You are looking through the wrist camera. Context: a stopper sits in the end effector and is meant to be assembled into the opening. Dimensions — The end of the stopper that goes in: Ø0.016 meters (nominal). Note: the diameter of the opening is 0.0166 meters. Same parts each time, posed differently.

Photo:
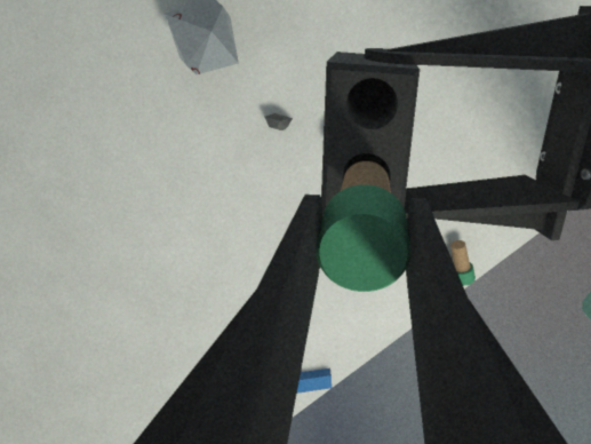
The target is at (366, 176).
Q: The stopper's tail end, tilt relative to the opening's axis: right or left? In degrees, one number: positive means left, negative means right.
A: 0

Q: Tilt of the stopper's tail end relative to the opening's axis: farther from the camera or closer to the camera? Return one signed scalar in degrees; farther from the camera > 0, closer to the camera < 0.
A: 0

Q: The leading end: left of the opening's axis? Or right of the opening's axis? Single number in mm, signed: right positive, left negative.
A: 0.0
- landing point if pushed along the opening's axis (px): (366, 176)
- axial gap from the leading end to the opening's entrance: 6.2 mm

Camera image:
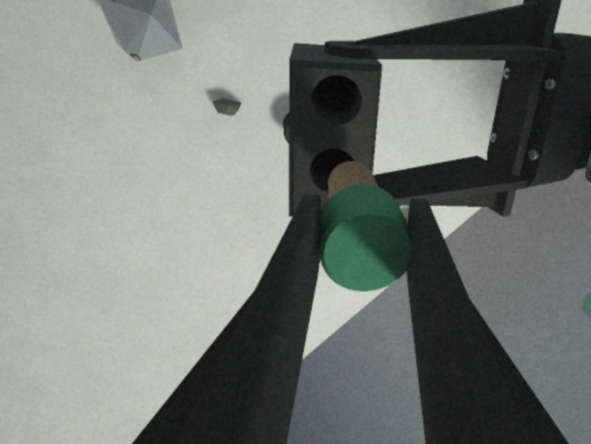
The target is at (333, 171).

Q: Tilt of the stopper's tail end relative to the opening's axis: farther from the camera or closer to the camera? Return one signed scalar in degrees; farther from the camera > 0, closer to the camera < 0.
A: -3

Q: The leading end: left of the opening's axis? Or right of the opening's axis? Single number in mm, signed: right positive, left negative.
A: 5.3
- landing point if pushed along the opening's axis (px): (348, 170)
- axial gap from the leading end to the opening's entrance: 10.5 mm

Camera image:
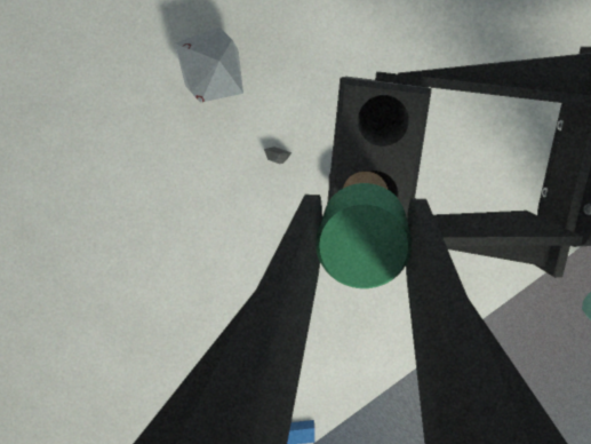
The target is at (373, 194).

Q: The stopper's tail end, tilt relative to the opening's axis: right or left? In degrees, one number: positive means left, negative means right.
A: 0

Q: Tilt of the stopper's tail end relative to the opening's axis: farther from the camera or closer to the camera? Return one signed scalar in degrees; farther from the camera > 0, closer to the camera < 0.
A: 0

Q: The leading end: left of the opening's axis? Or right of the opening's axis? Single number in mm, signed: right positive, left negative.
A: -2.9
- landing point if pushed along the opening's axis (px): (365, 191)
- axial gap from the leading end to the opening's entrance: 2.4 mm

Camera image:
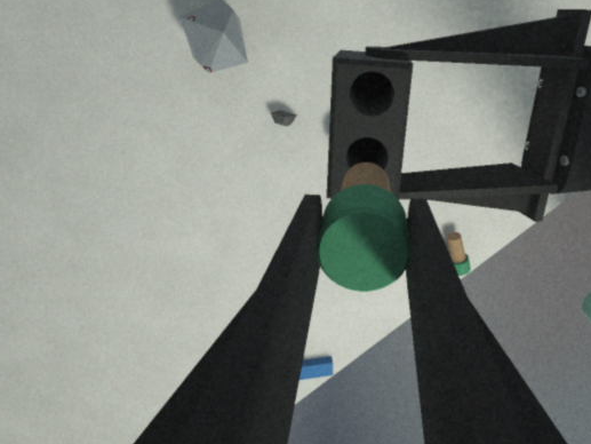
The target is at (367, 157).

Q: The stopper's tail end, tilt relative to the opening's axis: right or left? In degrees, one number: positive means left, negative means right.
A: 0

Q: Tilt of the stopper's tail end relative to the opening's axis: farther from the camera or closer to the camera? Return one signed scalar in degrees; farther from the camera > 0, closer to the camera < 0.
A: 0

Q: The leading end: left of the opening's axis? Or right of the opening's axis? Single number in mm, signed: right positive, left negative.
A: 0.0
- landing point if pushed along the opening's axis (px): (367, 157)
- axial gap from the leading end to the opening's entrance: 29.1 mm

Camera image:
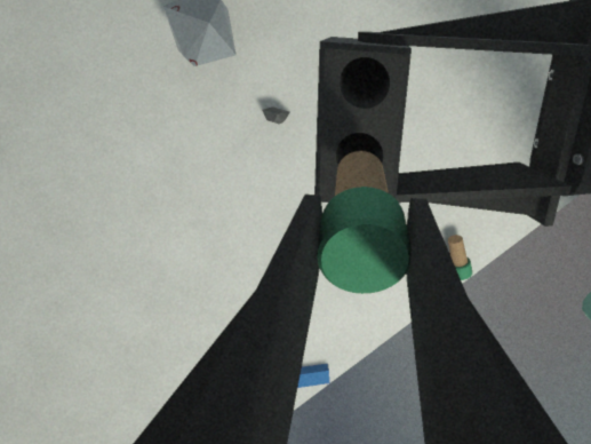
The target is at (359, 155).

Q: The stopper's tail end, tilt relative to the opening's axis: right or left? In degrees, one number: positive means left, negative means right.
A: -4

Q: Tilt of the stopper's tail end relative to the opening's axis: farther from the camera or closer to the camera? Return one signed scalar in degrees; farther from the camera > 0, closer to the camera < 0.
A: 8

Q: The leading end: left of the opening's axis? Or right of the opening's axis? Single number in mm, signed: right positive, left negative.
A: 0.8
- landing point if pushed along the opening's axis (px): (361, 161)
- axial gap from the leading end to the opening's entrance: 11.0 mm

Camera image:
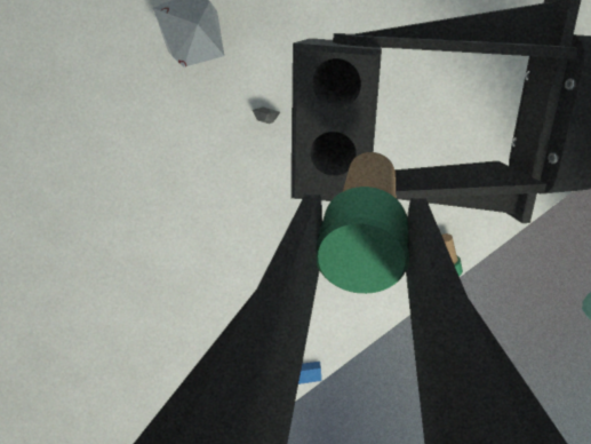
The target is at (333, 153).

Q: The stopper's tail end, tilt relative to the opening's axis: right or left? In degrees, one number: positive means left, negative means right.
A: 2

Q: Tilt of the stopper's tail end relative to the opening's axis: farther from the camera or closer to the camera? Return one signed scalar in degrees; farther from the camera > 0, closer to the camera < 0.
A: 8

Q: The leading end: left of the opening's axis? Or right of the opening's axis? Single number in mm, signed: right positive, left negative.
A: 13.9
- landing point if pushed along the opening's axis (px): (371, 158)
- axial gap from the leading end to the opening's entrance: 15.6 mm

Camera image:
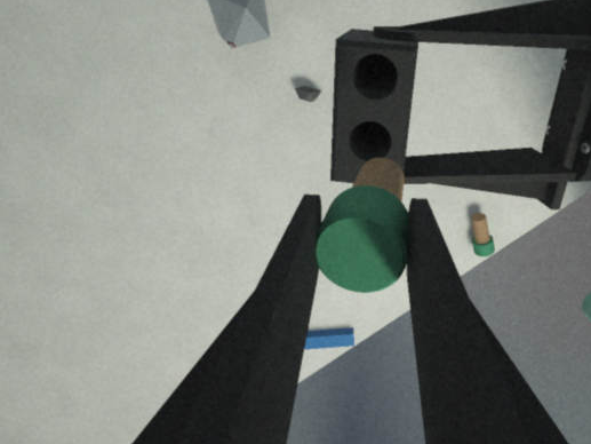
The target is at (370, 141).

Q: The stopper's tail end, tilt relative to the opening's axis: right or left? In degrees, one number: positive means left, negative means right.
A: 2

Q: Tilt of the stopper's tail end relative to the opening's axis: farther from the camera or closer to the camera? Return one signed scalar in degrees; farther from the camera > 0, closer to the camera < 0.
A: 1

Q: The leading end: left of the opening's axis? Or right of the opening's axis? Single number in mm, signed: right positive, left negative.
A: 6.8
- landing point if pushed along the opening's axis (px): (386, 148)
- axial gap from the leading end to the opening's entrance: 29.6 mm

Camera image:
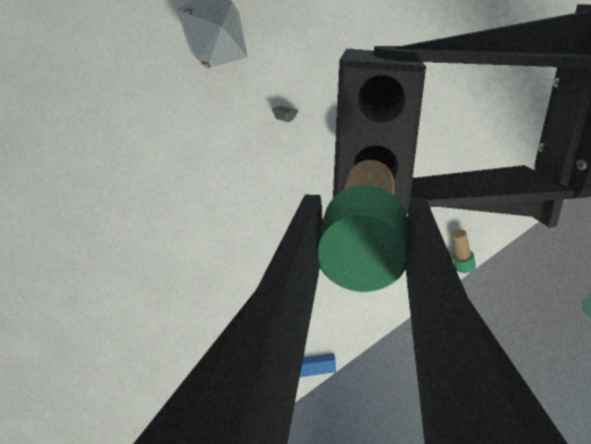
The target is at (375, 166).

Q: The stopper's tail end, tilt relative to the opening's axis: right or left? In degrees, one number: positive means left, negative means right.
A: 2

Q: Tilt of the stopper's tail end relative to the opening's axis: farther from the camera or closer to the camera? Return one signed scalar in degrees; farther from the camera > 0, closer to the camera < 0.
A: 0

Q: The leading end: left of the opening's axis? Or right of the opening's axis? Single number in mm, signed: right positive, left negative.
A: -1.8
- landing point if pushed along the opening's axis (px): (370, 163)
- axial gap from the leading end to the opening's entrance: 17.8 mm
